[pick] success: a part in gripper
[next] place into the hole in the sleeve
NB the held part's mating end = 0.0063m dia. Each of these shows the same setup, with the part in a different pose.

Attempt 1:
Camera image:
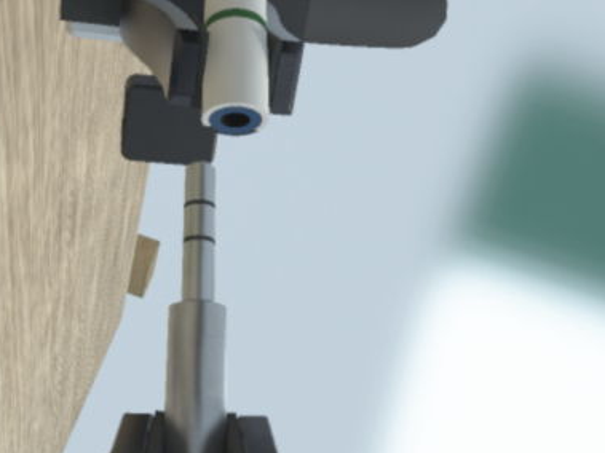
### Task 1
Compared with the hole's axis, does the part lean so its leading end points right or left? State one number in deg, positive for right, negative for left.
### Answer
0
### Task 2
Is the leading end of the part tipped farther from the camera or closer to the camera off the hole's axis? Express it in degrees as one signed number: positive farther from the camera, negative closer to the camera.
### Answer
0
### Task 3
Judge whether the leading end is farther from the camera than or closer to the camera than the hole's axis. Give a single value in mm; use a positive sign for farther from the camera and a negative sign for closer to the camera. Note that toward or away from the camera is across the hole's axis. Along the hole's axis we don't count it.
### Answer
-0.5
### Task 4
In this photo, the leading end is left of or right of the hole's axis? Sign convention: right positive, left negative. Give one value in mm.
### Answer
-7.3
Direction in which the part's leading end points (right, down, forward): [0.02, -0.90, 0.44]

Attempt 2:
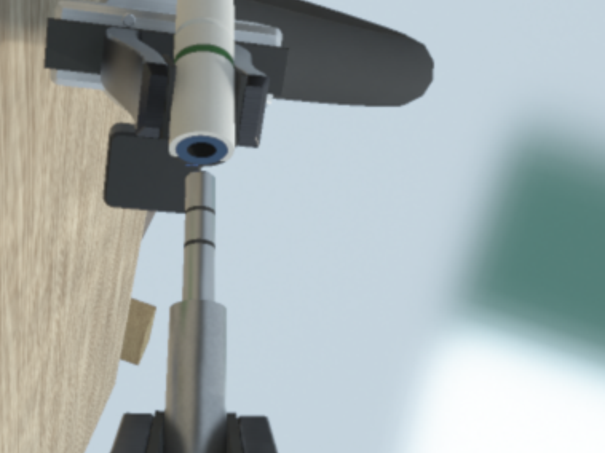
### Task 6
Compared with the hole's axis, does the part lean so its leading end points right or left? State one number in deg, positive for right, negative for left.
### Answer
0
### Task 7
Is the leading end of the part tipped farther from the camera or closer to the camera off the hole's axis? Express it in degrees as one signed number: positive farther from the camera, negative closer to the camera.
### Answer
0
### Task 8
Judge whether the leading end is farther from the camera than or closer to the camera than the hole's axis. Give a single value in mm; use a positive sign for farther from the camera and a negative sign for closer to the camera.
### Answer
0.0
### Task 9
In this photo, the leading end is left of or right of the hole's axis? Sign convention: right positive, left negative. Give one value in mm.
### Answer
0.0
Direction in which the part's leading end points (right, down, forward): [0.02, -0.85, 0.52]

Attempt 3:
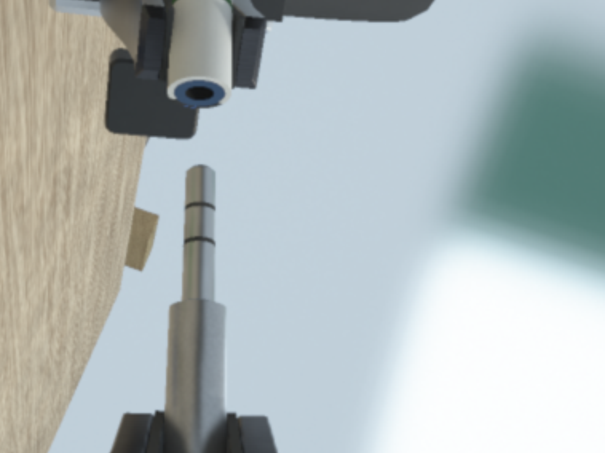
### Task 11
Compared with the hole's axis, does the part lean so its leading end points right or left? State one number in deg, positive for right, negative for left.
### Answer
0
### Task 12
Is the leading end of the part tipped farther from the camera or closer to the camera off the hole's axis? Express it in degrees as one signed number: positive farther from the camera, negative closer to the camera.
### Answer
+4
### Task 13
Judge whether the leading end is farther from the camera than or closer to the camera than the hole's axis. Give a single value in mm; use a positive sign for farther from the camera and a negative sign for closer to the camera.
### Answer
-1.9
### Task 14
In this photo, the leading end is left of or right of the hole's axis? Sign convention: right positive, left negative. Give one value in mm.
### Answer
+0.7
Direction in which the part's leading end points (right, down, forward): [0.02, -0.88, 0.48]

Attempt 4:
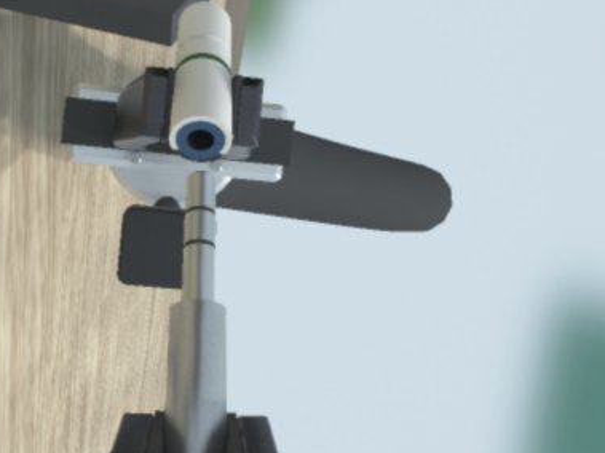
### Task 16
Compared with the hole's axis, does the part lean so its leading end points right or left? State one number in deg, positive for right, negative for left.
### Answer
0
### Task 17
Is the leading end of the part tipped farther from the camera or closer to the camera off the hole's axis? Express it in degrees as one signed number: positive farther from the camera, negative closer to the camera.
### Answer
-14
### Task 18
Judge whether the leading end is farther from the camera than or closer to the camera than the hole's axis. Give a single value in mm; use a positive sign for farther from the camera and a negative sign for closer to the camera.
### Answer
-1.4
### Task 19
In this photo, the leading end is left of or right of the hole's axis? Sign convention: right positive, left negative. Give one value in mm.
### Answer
+0.4
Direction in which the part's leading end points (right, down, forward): [0.02, -0.85, 0.52]

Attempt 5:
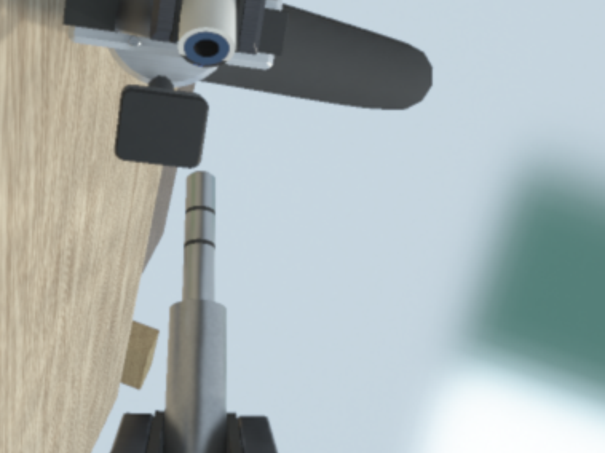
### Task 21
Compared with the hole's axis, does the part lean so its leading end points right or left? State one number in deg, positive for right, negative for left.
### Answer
-1
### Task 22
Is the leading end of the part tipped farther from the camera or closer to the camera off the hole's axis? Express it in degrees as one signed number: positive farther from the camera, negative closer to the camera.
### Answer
-3
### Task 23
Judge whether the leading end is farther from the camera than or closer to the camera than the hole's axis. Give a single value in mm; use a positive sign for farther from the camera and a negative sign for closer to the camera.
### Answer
-2.6
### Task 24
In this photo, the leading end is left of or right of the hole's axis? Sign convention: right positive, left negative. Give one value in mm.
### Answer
0.0
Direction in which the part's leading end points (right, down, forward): [0.02, -0.85, 0.52]
